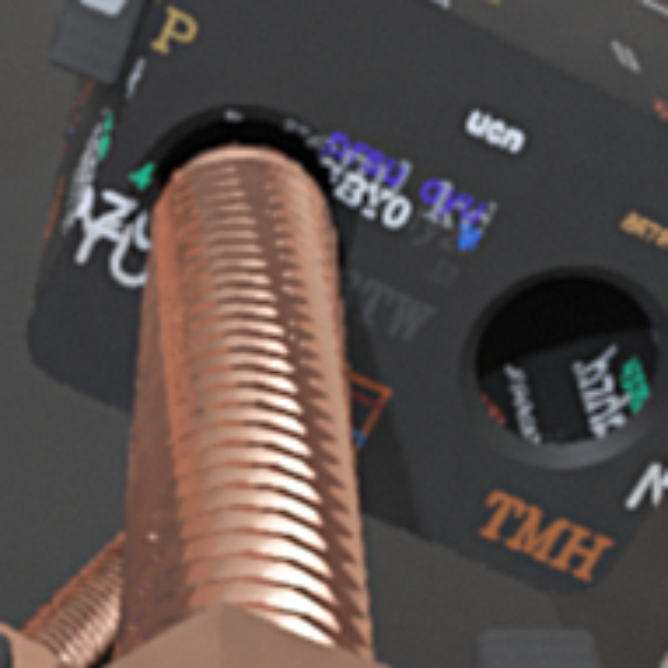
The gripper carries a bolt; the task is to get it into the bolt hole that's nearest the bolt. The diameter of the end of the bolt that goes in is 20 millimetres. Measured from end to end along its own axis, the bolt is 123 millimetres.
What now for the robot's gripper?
It's lined up and straight, so push it straight in.
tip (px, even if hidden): (241, 232)
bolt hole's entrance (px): (241, 218)
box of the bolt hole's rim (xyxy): [144, 123, 338, 309]
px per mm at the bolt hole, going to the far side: 8.8
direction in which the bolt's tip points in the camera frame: [-0.01, -0.58, 0.81]
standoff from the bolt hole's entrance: 4.0 mm
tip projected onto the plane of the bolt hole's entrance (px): (241, 218)
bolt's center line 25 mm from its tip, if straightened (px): (242, 328)
